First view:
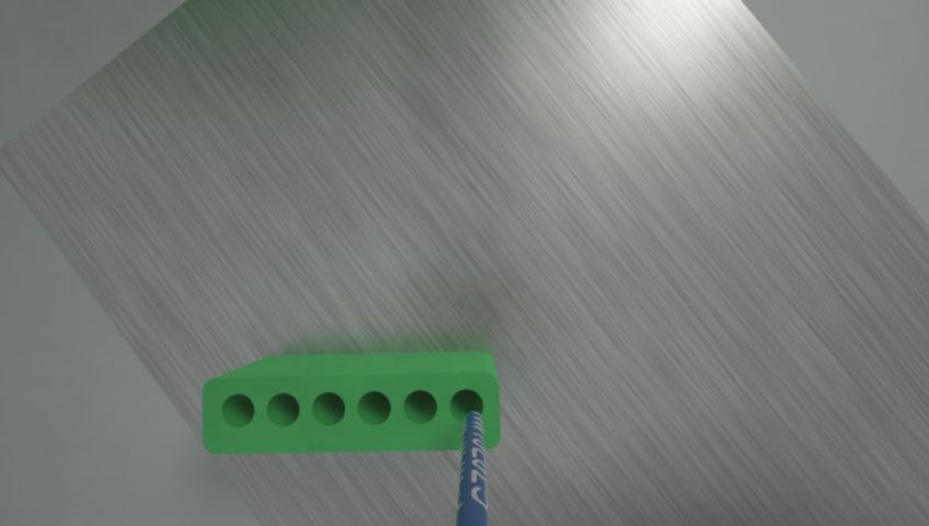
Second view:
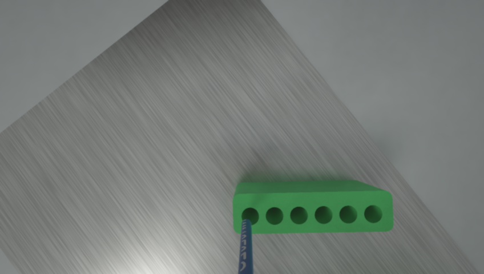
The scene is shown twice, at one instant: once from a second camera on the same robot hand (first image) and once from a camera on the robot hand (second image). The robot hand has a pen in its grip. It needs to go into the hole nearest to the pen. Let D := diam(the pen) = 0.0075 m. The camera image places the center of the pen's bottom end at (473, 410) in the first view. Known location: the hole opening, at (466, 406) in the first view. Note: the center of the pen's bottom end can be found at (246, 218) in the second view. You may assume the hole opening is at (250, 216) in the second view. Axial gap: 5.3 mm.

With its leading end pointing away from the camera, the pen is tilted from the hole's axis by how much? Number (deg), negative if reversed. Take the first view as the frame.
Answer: 0.1
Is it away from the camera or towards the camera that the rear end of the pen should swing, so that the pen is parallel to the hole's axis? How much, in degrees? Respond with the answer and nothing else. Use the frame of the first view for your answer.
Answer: away, 0.1°
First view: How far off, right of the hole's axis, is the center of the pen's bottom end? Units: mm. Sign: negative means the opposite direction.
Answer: 3
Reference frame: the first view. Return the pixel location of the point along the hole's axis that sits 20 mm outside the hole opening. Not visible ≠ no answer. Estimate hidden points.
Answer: (465, 423)
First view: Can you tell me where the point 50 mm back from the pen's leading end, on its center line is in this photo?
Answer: (472, 468)
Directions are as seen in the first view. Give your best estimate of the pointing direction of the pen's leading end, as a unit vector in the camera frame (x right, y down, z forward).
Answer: [0.03, 0.02, 1.00]
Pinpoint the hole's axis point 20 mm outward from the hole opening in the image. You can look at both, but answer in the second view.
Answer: (250, 226)
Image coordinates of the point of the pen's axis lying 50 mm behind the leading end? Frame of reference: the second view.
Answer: (246, 250)
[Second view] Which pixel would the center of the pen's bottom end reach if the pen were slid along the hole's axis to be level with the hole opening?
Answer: (246, 216)
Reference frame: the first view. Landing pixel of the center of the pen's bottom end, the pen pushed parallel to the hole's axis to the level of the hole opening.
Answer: (473, 406)
